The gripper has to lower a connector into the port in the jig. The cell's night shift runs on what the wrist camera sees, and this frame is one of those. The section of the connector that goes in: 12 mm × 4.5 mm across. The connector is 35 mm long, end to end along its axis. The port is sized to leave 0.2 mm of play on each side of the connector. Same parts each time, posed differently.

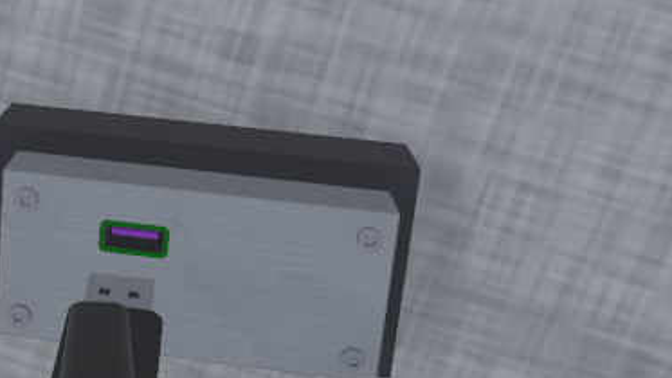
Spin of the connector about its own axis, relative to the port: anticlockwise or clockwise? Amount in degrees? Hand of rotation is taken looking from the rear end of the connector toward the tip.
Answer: 0 degrees
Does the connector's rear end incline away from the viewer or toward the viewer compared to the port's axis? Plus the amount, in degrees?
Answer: Away, 10 degrees
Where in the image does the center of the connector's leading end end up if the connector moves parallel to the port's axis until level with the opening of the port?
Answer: [134, 238]
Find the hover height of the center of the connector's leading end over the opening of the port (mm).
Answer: 23.3 mm

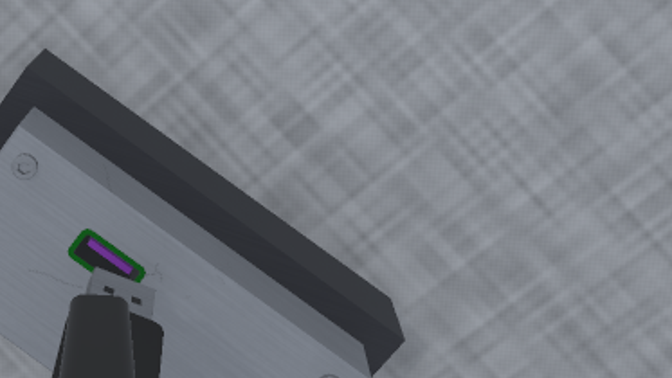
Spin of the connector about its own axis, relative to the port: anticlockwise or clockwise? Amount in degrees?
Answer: Anticlockwise, 14 degrees
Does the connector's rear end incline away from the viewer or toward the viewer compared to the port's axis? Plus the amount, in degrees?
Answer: Away, 9 degrees
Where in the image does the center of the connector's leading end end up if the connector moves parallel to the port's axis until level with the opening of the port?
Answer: [123, 279]
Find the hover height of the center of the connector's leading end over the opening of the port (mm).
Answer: 3.4 mm

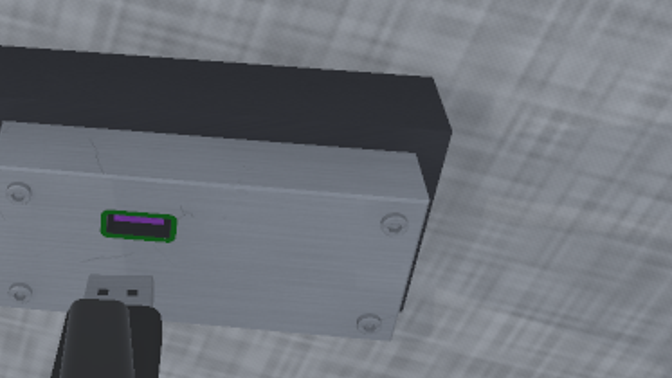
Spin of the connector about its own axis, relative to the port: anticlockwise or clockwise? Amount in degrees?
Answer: Anticlockwise, 7 degrees
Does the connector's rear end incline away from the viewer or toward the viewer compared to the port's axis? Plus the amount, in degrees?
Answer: Toward, 10 degrees
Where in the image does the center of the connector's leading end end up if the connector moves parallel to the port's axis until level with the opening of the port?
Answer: [125, 243]
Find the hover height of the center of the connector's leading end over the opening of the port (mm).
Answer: 11.2 mm

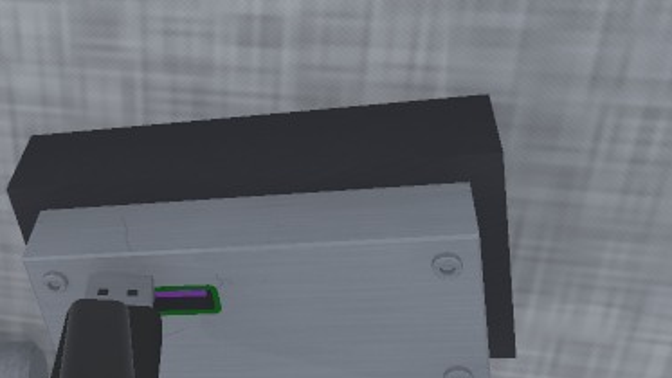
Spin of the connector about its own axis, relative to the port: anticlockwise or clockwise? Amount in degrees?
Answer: Clockwise, 9 degrees
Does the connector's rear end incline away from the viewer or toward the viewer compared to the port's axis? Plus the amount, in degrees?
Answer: Toward, 10 degrees
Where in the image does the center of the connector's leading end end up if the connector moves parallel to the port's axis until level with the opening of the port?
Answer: [122, 281]
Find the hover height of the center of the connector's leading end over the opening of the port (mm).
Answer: 1.0 mm
